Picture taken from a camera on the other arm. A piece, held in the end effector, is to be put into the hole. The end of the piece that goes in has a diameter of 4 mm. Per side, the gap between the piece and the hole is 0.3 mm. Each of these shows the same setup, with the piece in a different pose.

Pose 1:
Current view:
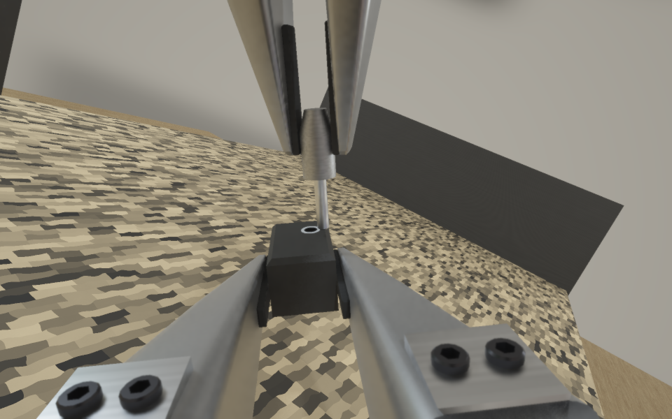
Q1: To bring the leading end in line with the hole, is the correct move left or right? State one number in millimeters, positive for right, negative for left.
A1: -4.4

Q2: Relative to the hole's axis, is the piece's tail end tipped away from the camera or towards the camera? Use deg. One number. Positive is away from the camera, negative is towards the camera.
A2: 0.0

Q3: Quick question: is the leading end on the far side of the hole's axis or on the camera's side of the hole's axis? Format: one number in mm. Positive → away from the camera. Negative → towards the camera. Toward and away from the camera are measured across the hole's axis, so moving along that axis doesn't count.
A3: -4.6
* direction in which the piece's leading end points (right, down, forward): [0.06, 0.94, 0.32]

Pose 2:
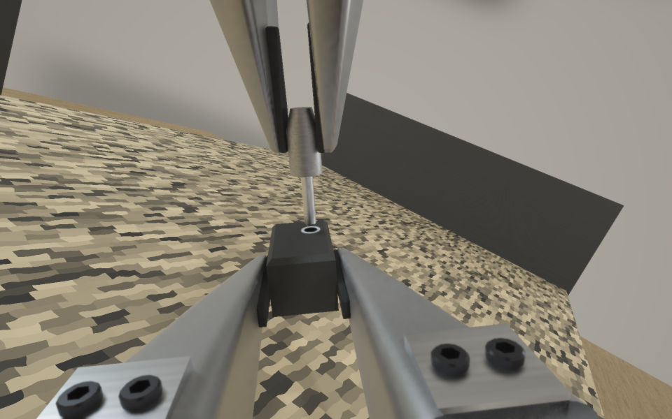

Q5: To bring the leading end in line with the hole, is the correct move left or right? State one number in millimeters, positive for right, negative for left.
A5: -0.1

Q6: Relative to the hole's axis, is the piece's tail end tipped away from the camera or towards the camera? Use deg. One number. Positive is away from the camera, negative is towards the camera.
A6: 0.0

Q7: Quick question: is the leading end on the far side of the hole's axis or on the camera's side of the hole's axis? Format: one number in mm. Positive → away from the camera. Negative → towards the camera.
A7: -0.2
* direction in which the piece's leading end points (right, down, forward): [0.06, 0.94, 0.32]

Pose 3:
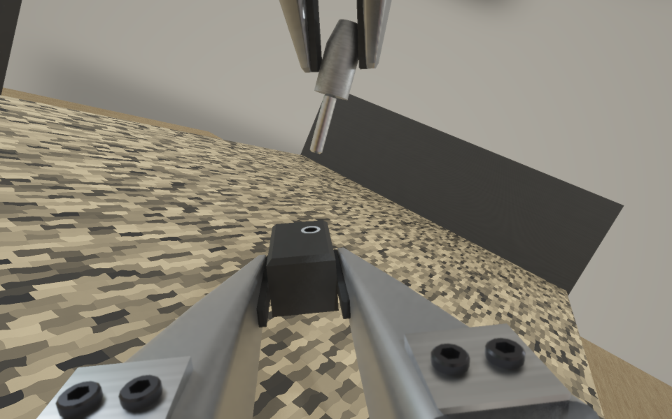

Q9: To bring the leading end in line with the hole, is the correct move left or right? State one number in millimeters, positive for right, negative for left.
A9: -3.5

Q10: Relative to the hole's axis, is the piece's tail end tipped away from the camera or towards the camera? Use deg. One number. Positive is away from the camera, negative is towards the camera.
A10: 5.4

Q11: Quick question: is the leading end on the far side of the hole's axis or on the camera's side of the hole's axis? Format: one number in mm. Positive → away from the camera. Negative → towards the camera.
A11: -4.7
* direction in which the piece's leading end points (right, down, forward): [-0.27, 0.94, 0.21]

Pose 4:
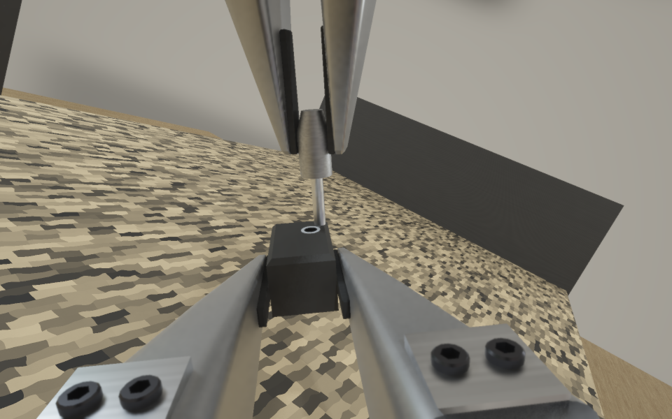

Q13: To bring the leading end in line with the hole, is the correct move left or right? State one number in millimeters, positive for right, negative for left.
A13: -3.4

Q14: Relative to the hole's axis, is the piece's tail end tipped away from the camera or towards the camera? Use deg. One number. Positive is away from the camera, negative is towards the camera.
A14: 0.0

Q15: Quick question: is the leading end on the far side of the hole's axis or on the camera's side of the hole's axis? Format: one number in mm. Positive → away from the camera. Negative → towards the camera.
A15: 0.3
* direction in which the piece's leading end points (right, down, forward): [0.06, 0.94, 0.32]

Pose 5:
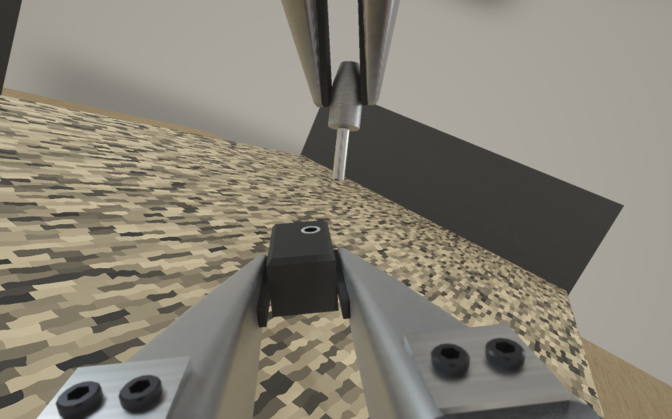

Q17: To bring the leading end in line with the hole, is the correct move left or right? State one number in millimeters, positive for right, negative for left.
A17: -10.3

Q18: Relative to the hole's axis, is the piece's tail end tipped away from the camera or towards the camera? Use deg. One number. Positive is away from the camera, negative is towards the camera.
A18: 19.3

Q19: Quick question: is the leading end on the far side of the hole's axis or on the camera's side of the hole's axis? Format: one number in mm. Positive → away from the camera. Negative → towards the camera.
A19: -0.6
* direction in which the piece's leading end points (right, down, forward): [-0.11, 0.99, -0.01]

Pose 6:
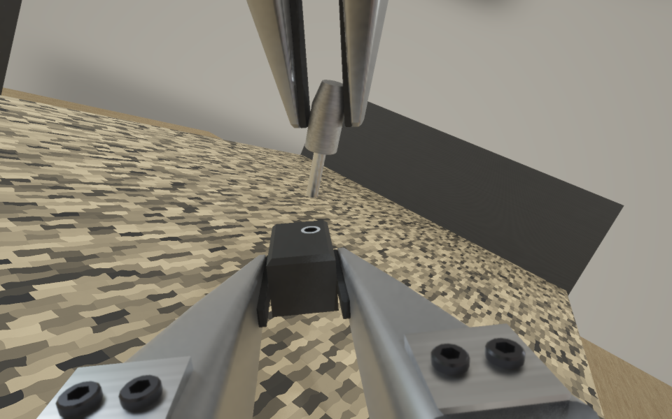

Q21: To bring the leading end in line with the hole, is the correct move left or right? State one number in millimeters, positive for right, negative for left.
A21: -1.3

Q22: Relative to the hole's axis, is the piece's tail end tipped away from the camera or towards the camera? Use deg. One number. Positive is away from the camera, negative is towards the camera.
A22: -11.6

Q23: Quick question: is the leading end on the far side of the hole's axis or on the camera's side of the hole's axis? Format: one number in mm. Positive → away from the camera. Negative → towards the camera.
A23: 3.7
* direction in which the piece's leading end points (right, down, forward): [-0.19, 0.86, 0.48]

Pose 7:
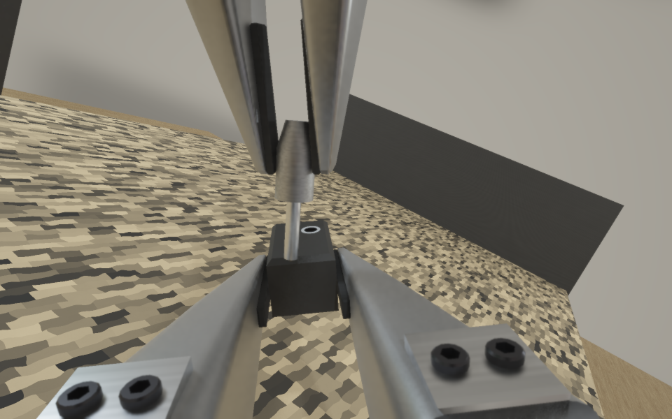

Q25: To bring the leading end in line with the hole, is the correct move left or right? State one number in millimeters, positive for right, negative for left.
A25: 7.0

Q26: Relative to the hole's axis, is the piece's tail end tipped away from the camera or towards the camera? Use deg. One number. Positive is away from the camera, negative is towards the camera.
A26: 4.8

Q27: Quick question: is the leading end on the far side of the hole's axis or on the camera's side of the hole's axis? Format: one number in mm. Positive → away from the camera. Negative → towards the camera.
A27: -24.4
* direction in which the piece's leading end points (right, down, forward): [-0.07, 0.97, 0.23]

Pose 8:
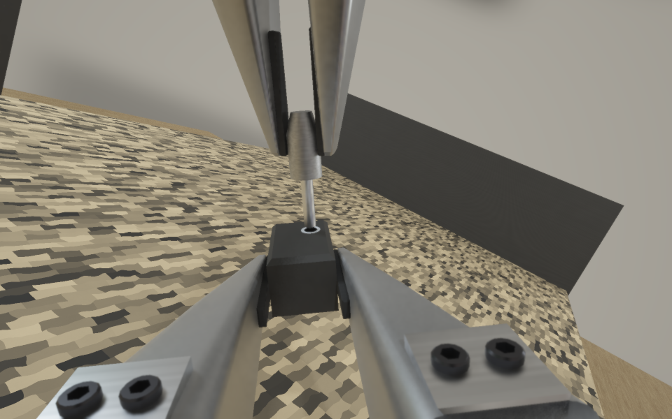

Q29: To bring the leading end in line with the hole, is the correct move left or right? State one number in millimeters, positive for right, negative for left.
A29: 0.0

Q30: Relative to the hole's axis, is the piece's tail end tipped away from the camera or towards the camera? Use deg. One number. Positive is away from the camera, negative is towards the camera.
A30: 0.0

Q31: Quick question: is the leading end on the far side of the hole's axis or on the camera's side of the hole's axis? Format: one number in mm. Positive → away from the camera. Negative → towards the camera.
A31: 0.0
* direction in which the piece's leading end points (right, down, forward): [0.06, 0.94, 0.32]
